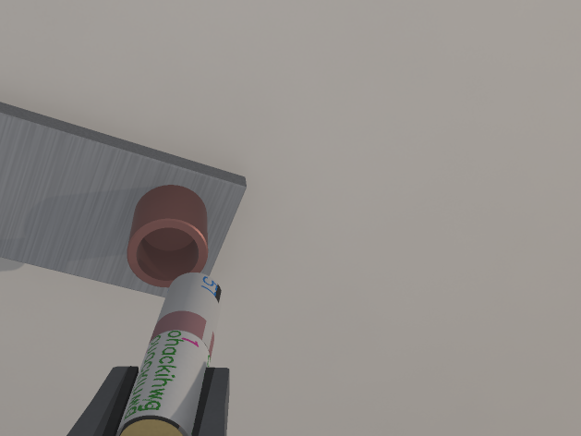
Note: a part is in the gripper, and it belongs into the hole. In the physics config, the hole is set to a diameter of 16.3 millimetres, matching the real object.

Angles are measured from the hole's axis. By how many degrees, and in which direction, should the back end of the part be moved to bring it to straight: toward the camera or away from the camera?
3°, away from the camera
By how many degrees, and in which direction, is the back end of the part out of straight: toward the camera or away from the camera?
3°, toward the camera
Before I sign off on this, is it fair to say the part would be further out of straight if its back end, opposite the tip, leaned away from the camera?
No
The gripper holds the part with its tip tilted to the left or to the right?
The tip is tilted to the right.
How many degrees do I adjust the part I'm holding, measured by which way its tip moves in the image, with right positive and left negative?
-9°
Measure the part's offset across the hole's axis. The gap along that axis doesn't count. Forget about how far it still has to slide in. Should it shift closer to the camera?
Yes
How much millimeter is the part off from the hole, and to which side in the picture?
8 mm to the right
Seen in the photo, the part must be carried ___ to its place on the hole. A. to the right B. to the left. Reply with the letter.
B
